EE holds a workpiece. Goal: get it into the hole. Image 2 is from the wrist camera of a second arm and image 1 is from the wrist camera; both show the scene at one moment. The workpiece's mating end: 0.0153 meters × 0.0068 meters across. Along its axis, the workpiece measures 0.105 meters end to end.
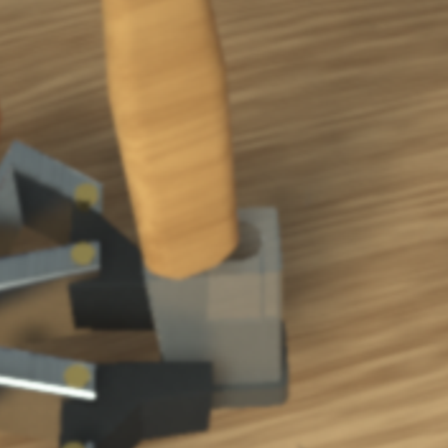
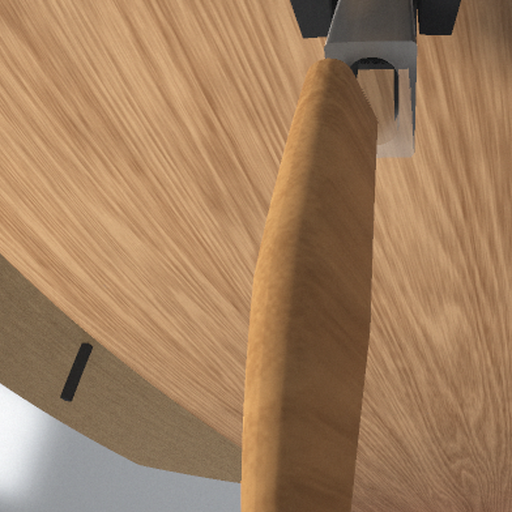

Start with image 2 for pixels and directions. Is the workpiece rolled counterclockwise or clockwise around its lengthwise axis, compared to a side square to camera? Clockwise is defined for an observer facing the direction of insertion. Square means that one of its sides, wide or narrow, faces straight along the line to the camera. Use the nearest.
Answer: counterclockwise
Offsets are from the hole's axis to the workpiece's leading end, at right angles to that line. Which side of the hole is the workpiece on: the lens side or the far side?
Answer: the lens side
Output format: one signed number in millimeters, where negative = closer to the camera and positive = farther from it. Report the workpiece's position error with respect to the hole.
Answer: -2.4
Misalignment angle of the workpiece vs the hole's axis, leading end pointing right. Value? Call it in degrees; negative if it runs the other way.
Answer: 0
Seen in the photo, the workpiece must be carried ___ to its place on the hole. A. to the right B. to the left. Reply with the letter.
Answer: A
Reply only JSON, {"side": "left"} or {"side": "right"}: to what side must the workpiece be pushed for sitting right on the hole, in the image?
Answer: {"side": "right"}
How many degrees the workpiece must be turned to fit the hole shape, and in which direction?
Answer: 21° clockwise
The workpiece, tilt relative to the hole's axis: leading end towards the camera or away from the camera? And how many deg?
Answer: 0°
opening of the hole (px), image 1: [211, 242]
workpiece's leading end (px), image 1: [193, 263]
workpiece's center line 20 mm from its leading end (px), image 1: [182, 181]
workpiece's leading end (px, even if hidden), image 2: [345, 88]
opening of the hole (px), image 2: [372, 103]
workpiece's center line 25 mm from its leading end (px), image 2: [328, 198]
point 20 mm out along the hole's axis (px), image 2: [367, 187]
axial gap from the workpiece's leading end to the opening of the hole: 0.1 mm
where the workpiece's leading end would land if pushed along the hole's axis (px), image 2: [345, 88]
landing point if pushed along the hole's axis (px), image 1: [193, 263]
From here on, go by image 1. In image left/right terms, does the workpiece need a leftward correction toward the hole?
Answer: No
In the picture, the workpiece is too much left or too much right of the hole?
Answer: Too much left
